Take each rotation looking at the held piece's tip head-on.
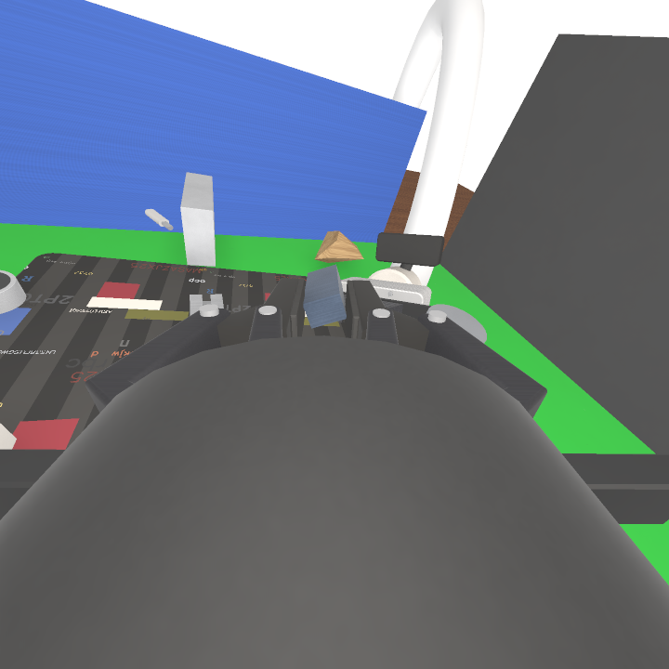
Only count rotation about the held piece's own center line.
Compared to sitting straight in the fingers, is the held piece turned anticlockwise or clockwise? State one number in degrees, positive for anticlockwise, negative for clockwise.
-19

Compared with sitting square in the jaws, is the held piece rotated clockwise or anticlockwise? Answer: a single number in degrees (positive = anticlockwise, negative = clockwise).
-19

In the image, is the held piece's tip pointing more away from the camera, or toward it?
Away
